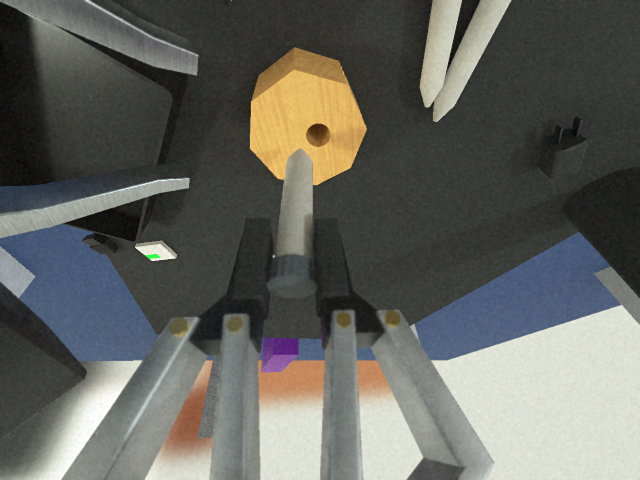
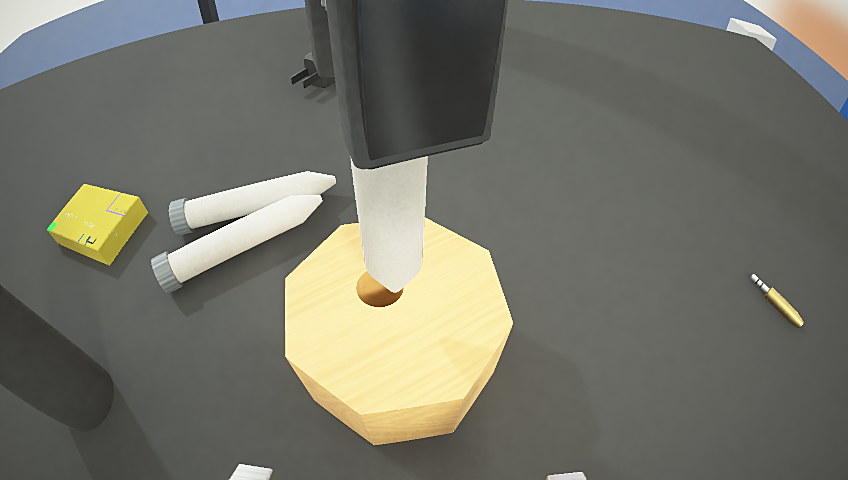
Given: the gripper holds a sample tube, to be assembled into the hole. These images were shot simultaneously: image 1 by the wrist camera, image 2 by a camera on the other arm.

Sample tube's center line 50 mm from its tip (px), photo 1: [296, 208]
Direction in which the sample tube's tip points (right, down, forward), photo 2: [-0.03, 0.60, 0.80]
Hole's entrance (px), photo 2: [379, 286]
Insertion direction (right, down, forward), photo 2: [-0.01, 0.64, 0.77]
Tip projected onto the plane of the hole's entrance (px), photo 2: [397, 313]
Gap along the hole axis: 15.8 mm
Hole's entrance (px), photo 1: [318, 135]
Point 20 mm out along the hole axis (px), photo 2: [375, 249]
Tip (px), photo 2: [394, 286]
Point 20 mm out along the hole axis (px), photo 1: [320, 152]
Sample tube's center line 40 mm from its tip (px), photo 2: [390, 191]
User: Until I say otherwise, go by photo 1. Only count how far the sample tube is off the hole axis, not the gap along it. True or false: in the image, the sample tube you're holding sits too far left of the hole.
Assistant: True
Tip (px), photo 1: [300, 151]
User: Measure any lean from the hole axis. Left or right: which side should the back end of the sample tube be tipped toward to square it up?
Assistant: Right
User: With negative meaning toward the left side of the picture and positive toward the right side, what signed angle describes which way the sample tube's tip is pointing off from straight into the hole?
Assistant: +3°
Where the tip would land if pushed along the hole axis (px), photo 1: [300, 137]
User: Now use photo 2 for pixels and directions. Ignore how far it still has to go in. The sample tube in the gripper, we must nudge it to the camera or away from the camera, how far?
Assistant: Away from the camera, 11.0 mm.
